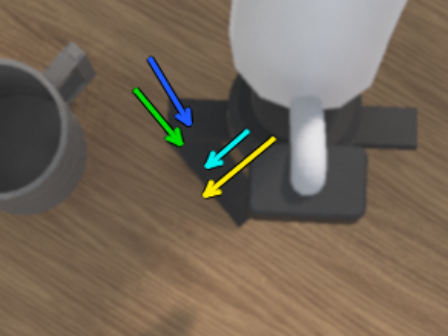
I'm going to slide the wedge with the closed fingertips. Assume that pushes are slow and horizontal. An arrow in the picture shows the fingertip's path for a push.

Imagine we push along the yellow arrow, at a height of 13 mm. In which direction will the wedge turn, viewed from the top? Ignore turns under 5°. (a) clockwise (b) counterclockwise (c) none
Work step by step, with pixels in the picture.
The push goes from [273, 139] to [205, 194].
In the picture, it goes mostly left.
The center of mass is at [206, 157].
The push's line passes below the center of mass.
Pushing left, below the center of mass, turns it clockwise.
Answer: a
